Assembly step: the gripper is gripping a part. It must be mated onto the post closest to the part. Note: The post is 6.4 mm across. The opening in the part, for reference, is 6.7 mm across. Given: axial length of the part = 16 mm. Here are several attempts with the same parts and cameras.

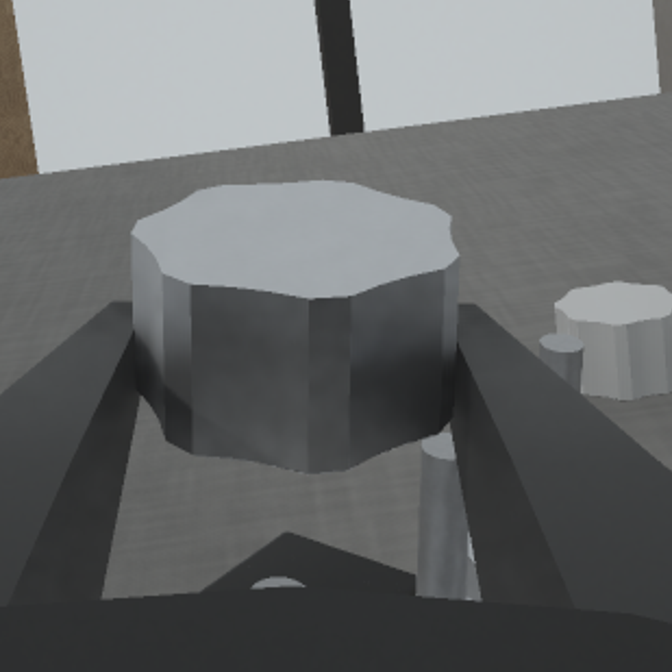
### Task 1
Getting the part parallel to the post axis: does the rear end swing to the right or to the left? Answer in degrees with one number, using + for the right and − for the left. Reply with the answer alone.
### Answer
0.0
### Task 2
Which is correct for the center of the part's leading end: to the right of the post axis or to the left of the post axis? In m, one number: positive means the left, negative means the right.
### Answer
-0.0017
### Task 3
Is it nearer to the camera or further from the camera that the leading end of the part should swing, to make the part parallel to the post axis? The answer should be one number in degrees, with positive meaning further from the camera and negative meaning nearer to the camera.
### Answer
0.0
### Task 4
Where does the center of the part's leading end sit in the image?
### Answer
[296, 387]
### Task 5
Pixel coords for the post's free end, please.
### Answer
[278, 597]
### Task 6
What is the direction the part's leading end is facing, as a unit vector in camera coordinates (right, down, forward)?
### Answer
[-0.01, 0.98, 0.22]

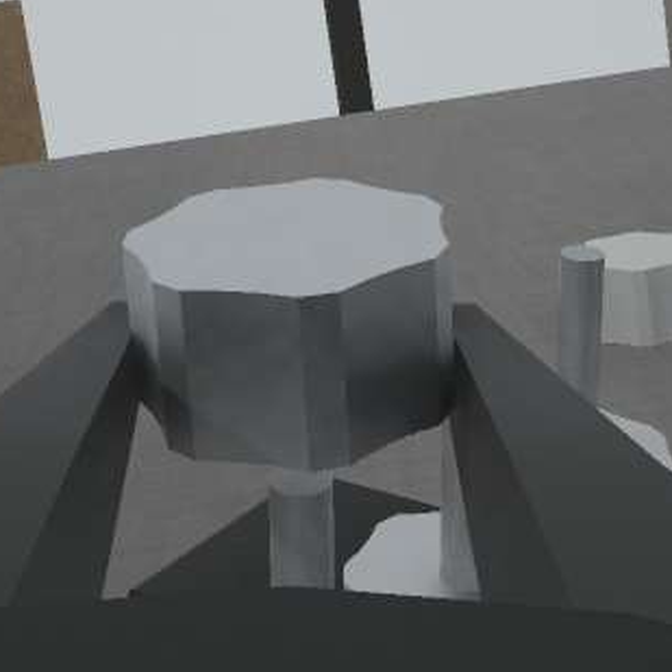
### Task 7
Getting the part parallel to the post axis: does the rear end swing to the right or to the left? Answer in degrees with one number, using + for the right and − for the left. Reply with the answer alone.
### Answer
2.7
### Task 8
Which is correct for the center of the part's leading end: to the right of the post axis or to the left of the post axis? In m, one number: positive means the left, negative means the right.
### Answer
0.0000
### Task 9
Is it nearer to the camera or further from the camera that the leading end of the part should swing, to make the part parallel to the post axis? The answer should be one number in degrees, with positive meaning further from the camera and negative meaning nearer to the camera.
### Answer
0.1
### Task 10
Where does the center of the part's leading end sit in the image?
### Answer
[299, 387]
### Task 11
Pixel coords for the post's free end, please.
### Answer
[300, 477]
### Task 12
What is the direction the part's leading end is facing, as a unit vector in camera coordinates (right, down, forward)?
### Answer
[0.06, 0.97, 0.22]

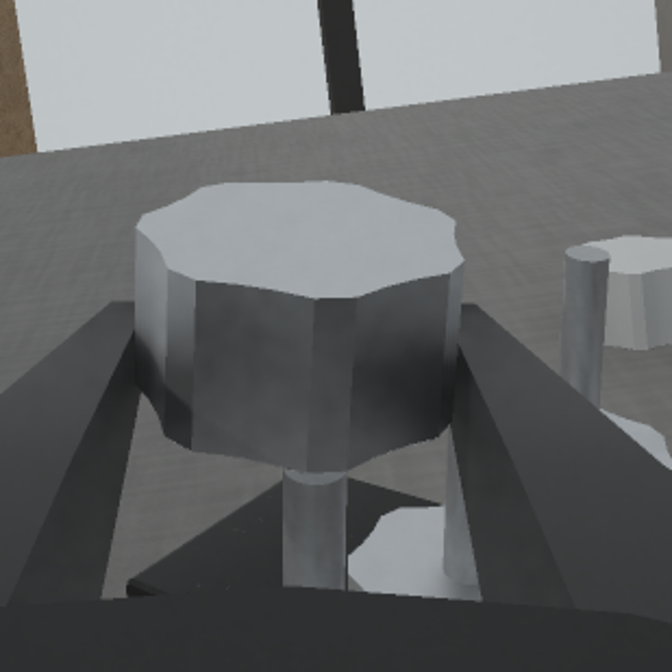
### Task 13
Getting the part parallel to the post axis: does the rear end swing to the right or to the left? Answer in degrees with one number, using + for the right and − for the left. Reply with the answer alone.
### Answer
-2.0
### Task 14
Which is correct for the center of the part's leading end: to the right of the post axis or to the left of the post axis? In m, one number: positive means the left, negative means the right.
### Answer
0.0020
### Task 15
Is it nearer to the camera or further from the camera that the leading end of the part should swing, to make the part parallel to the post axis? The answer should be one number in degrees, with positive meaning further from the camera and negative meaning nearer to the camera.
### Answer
0.1
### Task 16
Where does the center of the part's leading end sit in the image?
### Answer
[295, 387]
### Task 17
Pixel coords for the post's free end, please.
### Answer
[315, 467]
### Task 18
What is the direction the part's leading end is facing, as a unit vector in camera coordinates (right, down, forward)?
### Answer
[-0.04, 0.97, 0.22]

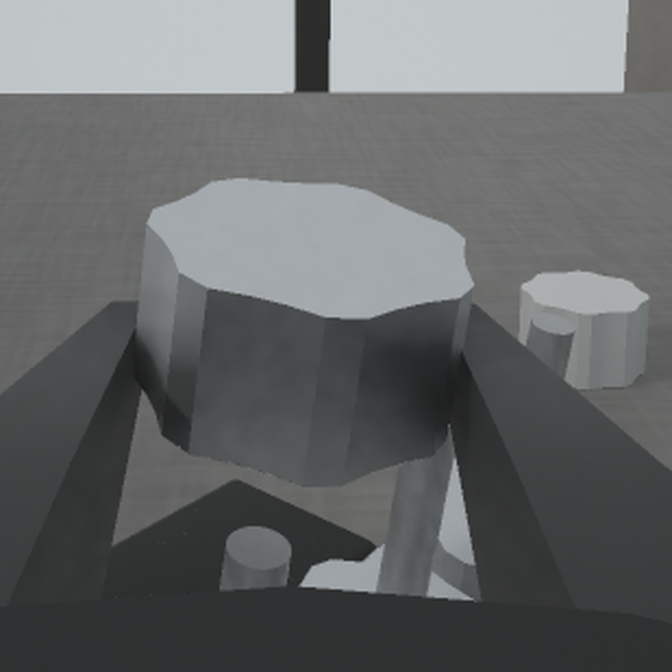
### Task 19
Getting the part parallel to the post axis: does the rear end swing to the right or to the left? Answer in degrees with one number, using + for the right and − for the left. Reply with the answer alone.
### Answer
0.7
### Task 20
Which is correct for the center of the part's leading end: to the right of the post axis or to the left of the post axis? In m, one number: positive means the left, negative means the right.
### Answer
-0.0009
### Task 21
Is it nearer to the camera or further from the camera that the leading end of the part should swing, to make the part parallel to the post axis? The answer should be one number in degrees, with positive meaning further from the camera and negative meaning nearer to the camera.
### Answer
-0.5
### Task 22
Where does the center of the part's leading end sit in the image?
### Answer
[292, 391]
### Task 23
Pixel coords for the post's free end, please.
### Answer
[258, 547]
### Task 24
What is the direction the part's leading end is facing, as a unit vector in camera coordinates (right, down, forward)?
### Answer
[-0.13, 0.96, 0.26]
